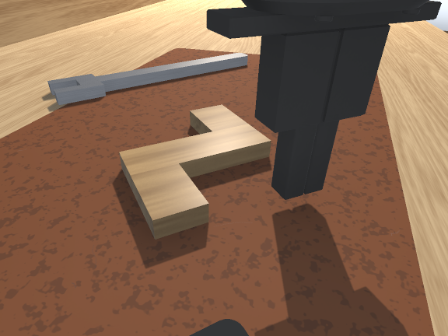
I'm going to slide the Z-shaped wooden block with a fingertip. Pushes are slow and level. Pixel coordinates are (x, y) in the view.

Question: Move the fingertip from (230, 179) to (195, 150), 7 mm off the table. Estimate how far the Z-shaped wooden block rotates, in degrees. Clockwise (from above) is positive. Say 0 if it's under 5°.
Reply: 0
